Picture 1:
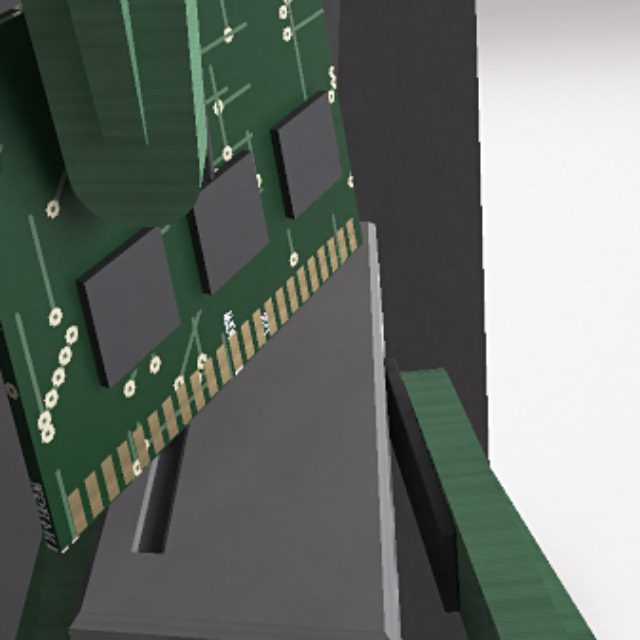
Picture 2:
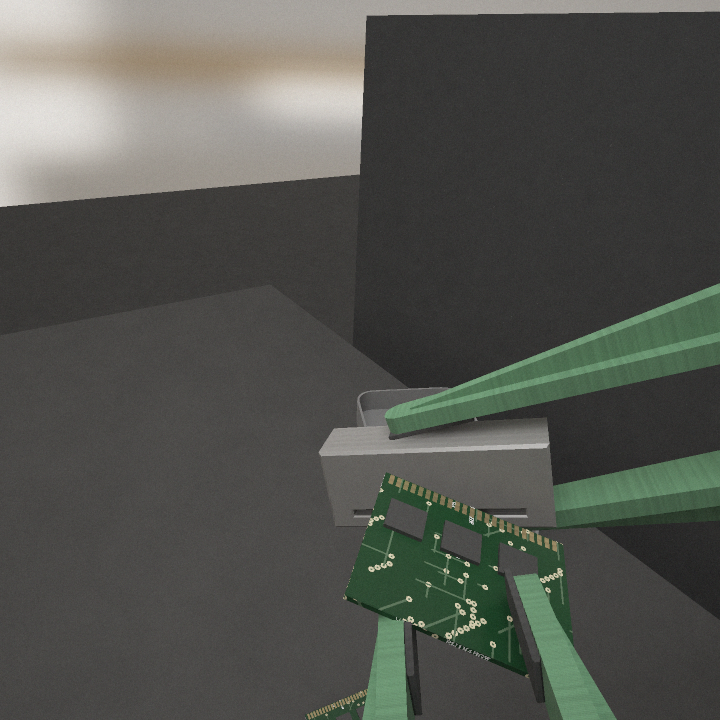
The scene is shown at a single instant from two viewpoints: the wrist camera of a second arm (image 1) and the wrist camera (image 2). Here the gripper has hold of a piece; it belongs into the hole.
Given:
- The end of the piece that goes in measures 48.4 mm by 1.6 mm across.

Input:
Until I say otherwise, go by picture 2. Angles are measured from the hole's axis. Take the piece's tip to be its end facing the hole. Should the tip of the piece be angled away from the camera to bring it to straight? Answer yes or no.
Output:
yes
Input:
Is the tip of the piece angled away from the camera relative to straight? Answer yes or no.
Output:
no
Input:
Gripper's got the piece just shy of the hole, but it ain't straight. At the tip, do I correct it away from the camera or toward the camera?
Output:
Away
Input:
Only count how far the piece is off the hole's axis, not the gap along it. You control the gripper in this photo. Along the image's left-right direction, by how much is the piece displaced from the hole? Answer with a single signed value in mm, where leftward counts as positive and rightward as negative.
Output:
-9.3 mm
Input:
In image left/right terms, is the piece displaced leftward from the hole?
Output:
No
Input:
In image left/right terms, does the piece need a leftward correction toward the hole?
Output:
Yes
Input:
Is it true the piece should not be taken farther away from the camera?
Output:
No
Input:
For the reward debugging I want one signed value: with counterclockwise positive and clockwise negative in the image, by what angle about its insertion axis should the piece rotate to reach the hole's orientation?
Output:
28.9°
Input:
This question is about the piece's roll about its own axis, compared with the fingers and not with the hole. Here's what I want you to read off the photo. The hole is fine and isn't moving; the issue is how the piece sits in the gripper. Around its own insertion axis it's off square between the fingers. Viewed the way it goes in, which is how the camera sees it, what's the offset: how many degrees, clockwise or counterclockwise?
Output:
27.7 degrees clockwise
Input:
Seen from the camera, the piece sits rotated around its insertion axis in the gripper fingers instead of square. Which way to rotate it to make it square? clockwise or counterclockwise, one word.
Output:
counterclockwise
